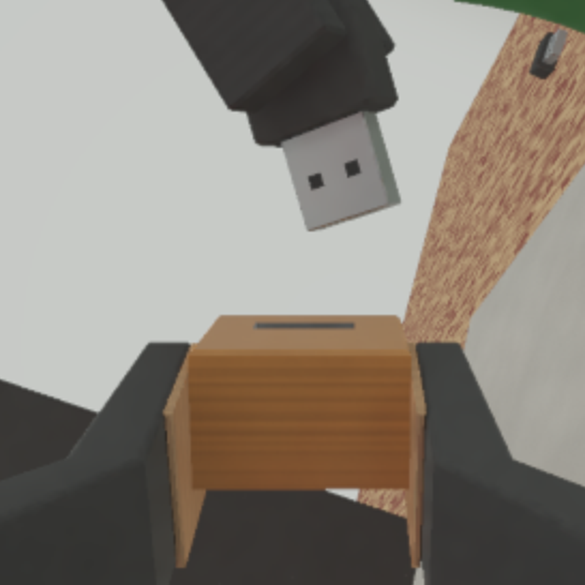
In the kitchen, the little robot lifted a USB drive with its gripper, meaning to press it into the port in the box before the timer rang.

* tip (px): [354, 218]
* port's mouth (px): [304, 325]
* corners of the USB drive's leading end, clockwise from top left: [306, 232], [389, 205], [403, 203], [321, 230]
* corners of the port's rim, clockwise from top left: [256, 322], [354, 322], [354, 329], [252, 329]
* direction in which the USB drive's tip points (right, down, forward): [0.28, 0.96, 0.06]
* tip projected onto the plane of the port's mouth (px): [354, 318]
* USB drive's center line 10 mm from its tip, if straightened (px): [354, 137]

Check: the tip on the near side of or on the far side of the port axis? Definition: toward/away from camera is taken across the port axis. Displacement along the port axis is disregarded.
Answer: far side

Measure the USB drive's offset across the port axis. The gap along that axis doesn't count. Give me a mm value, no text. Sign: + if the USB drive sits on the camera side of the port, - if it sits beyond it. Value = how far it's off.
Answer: -4.6

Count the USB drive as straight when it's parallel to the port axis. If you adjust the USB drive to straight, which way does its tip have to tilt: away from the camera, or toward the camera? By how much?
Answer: Away from the camera, 8 degrees

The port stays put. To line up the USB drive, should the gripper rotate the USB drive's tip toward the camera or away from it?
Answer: Rotate the tip 8° away from the camera.

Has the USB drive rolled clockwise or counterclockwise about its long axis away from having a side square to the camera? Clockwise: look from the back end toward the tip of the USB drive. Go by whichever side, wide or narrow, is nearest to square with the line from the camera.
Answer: clockwise

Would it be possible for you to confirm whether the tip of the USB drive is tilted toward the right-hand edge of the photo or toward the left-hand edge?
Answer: It is tilted toward the right-hand edge.

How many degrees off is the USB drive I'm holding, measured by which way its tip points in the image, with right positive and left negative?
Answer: 16°

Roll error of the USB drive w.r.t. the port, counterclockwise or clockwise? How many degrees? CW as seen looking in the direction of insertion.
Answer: 24° clockwise
